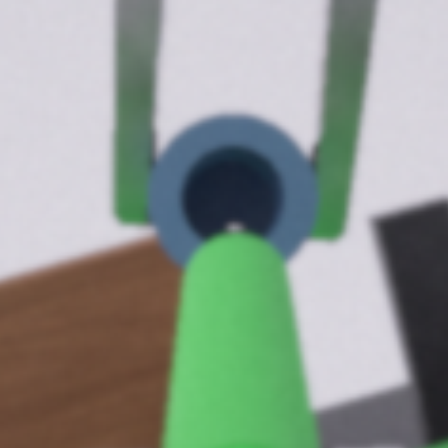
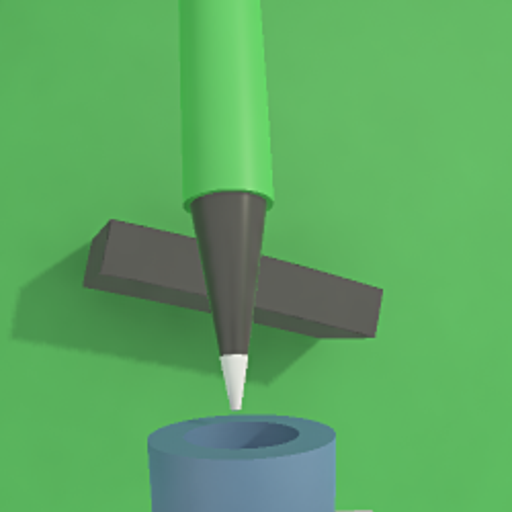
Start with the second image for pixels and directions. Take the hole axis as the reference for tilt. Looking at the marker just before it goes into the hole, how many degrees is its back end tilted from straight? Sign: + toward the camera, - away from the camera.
-15°

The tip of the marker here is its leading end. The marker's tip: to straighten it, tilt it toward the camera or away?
Away, by 15°.

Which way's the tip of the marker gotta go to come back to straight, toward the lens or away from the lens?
Away

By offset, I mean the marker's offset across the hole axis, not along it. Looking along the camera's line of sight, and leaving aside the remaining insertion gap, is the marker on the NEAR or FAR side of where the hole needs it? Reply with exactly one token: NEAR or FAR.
FAR

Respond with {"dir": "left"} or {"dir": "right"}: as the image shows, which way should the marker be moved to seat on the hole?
{"dir": "right"}

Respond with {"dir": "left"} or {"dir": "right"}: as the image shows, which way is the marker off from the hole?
{"dir": "left"}

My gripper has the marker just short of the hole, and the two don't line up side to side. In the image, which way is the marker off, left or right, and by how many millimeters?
Left, 0.8 mm
